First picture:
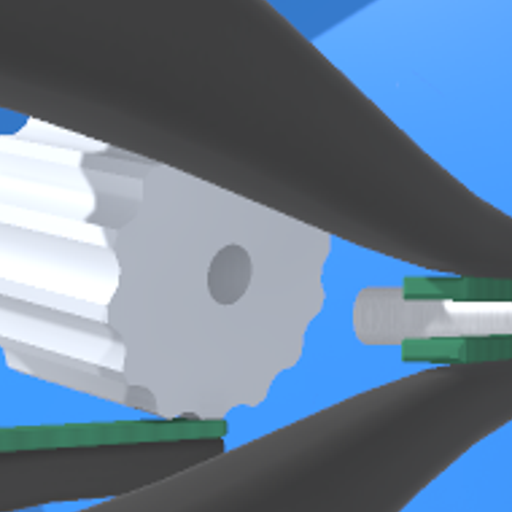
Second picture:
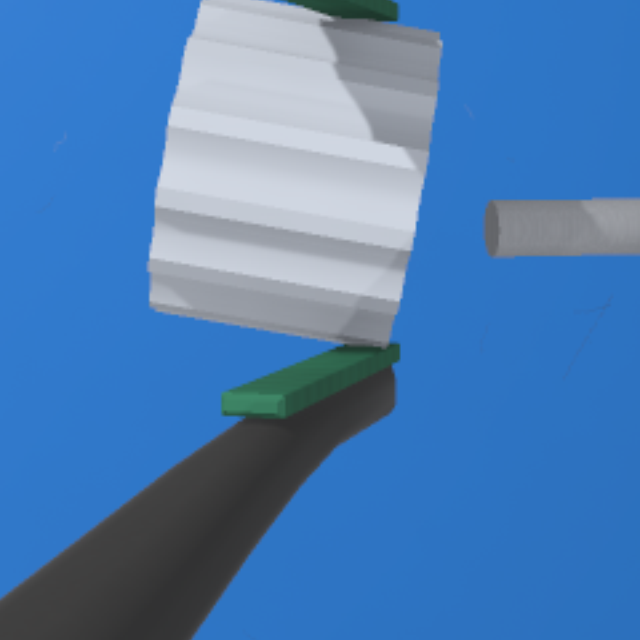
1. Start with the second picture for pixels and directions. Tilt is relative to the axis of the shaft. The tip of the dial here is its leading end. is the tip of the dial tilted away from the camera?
no
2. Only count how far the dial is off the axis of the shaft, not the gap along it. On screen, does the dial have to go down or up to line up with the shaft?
Down
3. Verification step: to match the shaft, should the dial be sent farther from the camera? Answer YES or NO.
YES
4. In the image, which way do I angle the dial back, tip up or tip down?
Tip up
